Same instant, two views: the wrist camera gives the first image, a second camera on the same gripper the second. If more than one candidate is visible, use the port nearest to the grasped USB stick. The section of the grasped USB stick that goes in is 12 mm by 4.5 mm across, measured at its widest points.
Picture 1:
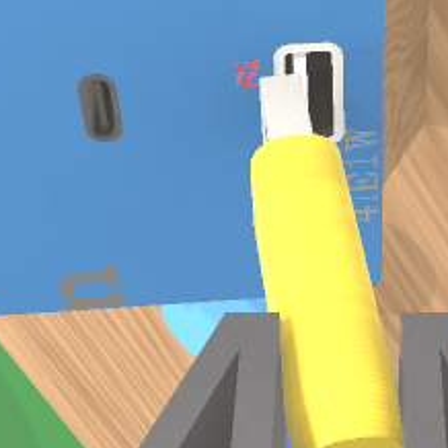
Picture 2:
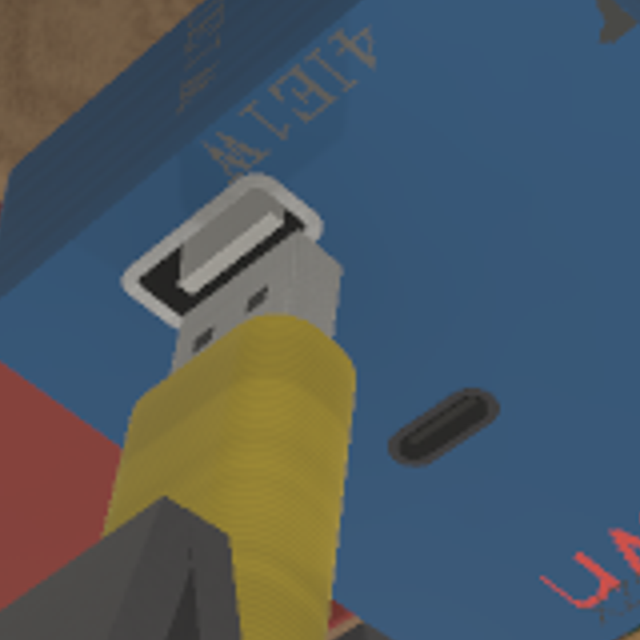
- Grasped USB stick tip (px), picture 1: (281, 115)
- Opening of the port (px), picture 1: (309, 96)
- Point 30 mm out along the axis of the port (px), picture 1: (327, 297)
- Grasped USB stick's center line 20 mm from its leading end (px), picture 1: (307, 244)
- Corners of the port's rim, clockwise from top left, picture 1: (283, 53), (332, 50), (334, 136), (288, 139)
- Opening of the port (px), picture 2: (221, 254)
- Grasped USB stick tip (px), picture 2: (261, 291)
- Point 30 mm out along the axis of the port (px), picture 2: (193, 559)
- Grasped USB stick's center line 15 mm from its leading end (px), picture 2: (237, 425)
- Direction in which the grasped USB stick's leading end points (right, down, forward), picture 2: [0.12, -0.60, 0.79]
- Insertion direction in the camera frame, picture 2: [0.06, -0.65, 0.76]
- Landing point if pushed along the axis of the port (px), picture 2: (262, 273)
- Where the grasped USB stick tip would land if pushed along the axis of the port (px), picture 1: (280, 103)
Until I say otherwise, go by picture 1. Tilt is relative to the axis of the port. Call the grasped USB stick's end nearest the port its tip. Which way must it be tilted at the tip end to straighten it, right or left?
right
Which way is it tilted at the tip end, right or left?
left
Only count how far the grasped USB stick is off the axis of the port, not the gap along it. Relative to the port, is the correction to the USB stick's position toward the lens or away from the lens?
Toward the lens
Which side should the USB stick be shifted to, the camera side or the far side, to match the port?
The camera side, 0.8 mm.
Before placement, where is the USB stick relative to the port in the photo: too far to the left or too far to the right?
It's too far to the left.
